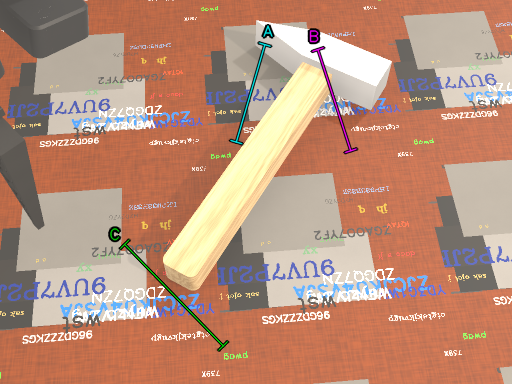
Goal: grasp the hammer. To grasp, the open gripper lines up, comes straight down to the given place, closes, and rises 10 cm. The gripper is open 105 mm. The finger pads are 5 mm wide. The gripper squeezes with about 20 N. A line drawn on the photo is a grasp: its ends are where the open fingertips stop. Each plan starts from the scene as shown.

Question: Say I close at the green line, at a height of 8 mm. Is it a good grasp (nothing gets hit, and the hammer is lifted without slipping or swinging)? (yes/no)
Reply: no

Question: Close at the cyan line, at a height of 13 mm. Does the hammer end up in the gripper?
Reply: No.

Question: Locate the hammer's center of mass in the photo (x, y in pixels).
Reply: [321, 74]
